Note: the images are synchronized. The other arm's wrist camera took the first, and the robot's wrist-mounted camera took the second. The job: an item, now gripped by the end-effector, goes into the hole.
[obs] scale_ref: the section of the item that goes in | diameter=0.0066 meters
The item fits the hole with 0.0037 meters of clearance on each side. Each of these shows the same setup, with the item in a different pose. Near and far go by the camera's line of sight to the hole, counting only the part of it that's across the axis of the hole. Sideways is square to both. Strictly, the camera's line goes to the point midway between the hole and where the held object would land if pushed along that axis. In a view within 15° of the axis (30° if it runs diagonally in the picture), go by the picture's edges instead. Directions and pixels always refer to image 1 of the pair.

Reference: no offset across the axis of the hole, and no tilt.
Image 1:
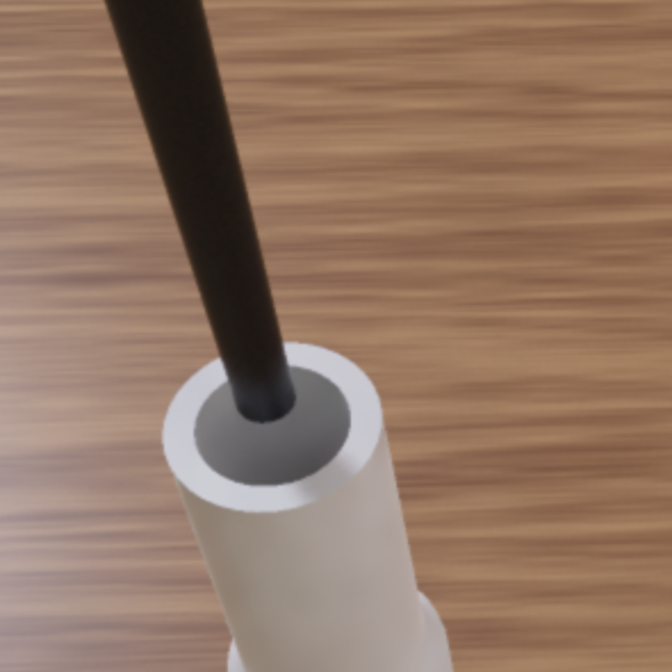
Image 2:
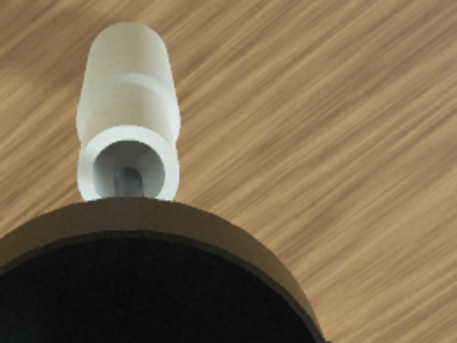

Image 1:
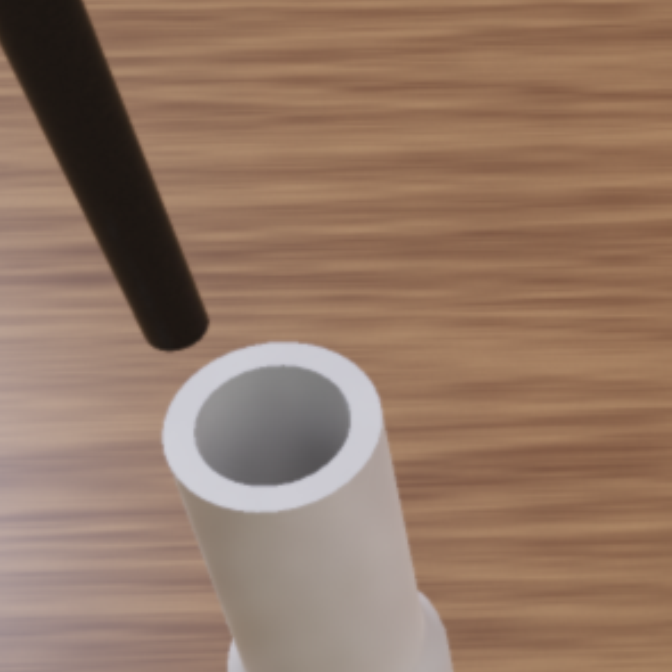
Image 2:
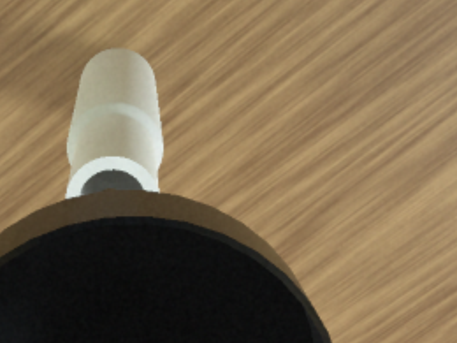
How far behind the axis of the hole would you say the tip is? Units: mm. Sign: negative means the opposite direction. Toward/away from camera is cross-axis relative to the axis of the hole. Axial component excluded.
-3.6
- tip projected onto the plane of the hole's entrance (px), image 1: [223, 470]
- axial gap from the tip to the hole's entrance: 18.8 mm

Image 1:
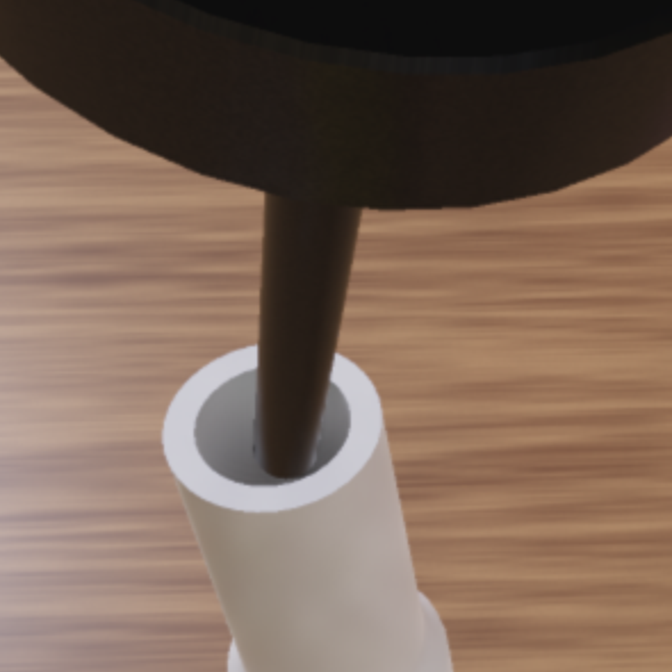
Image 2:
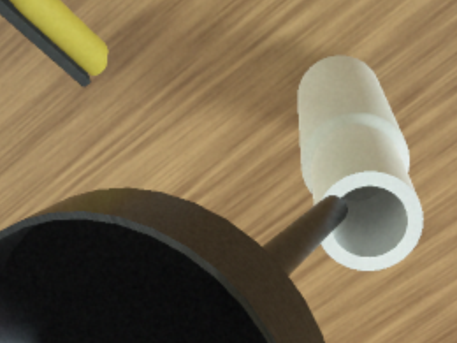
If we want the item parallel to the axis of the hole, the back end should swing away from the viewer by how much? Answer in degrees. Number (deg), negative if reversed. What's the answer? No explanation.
17
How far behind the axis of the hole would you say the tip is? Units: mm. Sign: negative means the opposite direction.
-8.0
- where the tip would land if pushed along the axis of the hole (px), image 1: [296, 491]
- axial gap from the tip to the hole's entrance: 5.8 mm

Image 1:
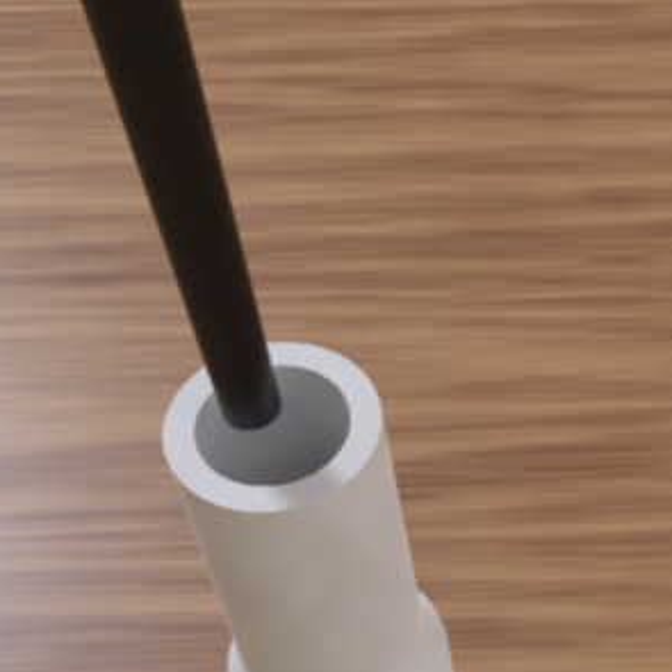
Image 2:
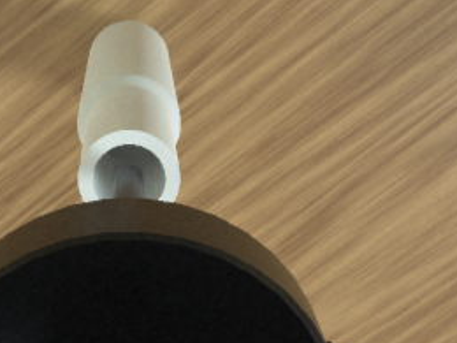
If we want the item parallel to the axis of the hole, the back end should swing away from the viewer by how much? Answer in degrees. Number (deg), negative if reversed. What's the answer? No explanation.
0
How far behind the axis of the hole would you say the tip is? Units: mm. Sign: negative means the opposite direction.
-1.1
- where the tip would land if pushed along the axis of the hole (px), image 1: [260, 437]
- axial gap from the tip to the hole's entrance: 4.2 mm

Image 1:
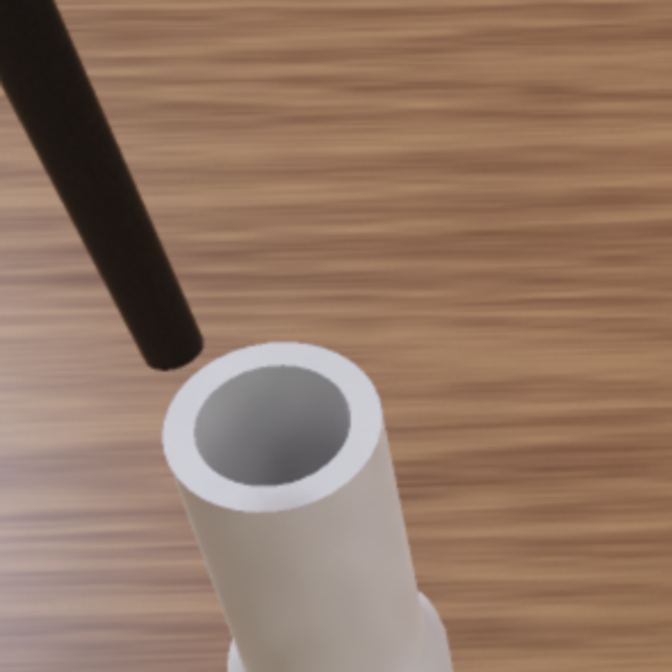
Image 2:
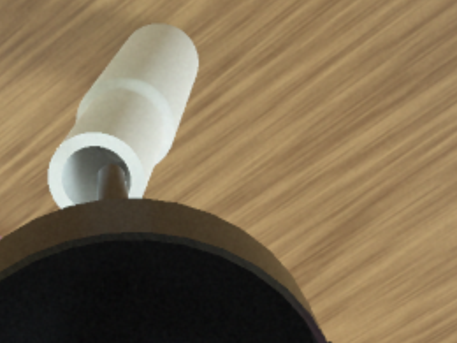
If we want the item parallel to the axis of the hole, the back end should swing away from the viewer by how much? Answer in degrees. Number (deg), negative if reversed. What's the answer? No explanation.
-8
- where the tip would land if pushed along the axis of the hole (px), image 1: [200, 429]
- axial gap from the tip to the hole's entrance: 10.7 mm
